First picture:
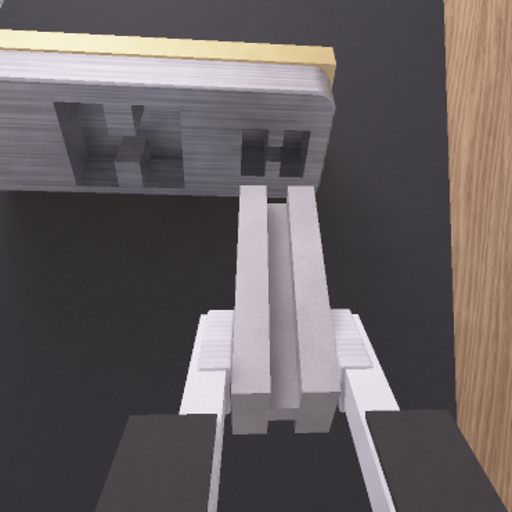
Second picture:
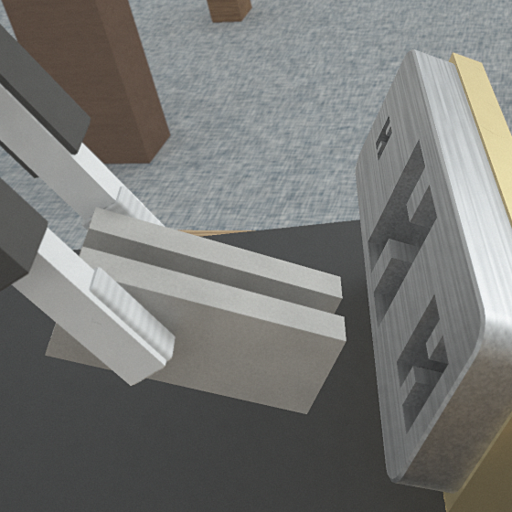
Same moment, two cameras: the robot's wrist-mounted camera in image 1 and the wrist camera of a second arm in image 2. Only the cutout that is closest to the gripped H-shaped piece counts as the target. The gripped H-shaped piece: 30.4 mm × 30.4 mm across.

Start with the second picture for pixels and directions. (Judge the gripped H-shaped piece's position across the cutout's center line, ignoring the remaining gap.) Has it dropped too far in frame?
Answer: Yes
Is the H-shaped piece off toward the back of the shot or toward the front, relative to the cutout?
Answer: Toward the back
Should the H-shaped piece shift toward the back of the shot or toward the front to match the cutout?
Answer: Toward the front
